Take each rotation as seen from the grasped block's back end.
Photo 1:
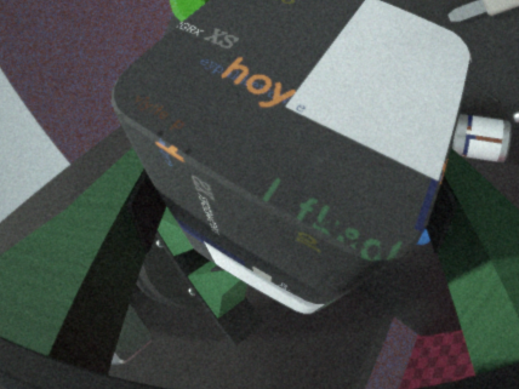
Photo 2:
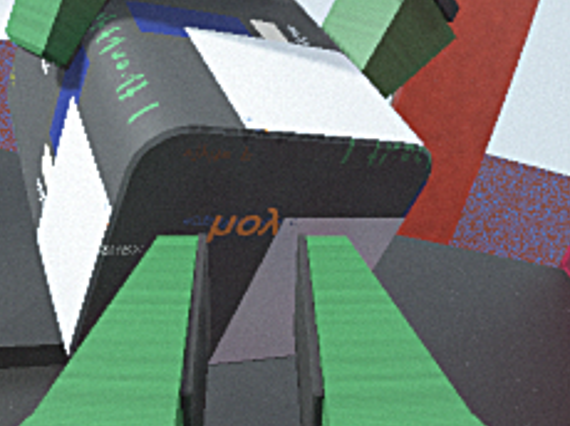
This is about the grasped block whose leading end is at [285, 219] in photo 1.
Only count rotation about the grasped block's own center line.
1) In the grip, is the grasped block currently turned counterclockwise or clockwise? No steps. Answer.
Clockwise
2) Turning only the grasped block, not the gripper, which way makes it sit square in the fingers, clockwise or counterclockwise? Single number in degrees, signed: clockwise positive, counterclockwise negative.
-29.1
